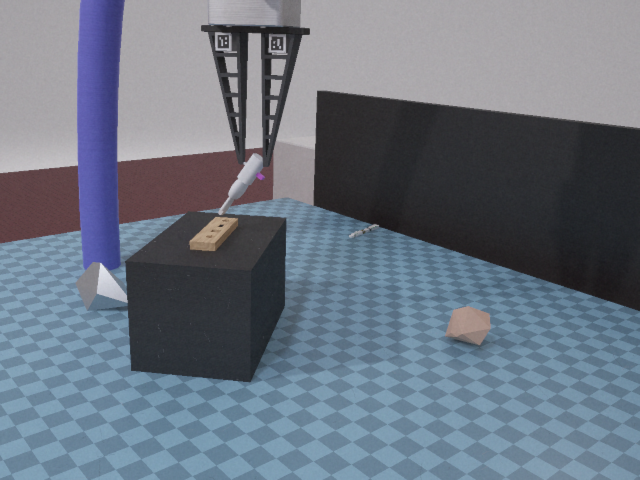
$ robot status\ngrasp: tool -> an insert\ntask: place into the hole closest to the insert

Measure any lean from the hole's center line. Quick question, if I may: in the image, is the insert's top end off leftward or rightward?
It is off 33° rightward.
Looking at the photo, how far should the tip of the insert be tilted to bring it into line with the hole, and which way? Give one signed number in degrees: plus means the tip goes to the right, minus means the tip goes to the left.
33°
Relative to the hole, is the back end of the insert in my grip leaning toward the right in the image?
Yes
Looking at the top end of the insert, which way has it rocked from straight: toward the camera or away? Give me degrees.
Toward the camera, 10°
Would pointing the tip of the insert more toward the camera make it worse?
No
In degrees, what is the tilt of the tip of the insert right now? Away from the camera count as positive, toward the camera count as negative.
+10°
